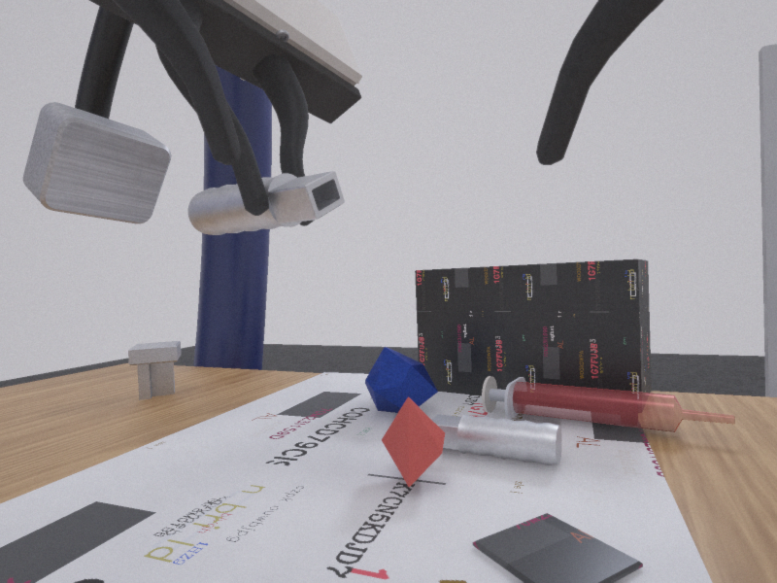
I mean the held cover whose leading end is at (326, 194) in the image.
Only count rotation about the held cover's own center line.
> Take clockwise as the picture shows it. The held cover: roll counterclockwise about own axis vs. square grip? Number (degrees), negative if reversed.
+30
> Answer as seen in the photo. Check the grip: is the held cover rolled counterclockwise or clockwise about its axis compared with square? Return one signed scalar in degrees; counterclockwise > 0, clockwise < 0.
+30
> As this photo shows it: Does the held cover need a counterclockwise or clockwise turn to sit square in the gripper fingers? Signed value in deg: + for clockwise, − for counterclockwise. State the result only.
+30
